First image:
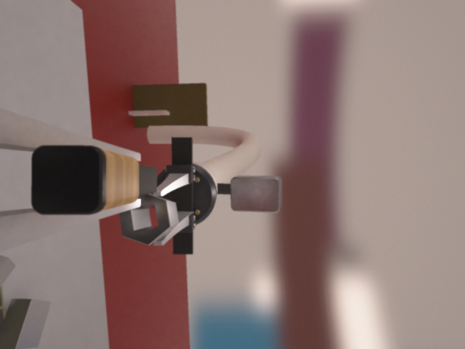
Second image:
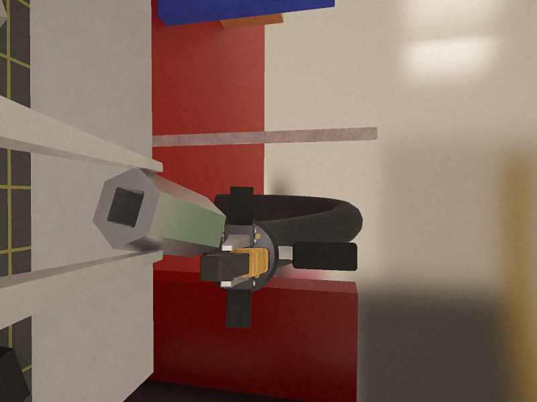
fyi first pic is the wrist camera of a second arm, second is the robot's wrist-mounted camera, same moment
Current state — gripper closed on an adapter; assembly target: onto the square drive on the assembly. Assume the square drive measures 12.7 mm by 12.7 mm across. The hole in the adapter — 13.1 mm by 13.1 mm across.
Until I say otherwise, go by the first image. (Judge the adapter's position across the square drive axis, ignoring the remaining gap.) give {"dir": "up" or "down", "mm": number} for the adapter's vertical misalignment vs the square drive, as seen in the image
{"dir": "down", "mm": 19.4}
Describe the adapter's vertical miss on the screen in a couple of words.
Too far down
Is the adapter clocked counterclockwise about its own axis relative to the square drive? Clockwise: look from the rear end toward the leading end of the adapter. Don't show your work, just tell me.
No
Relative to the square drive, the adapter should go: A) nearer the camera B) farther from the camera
A
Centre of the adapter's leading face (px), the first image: (144, 217)
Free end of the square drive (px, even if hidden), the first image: (145, 180)
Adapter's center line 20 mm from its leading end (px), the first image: (151, 217)
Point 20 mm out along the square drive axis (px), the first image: (154, 180)
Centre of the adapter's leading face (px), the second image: (199, 227)
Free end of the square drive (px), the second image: (209, 268)
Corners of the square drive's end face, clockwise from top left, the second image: (200, 257), (219, 258), (218, 280), (199, 278)
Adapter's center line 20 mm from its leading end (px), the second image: (175, 220)
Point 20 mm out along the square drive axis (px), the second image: (188, 272)
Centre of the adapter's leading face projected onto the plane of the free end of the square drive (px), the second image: (207, 227)
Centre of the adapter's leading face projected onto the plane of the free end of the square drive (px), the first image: (140, 219)
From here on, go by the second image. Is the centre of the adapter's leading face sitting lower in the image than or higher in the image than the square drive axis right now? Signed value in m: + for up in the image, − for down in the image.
0.0208
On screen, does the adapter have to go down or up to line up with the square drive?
Down
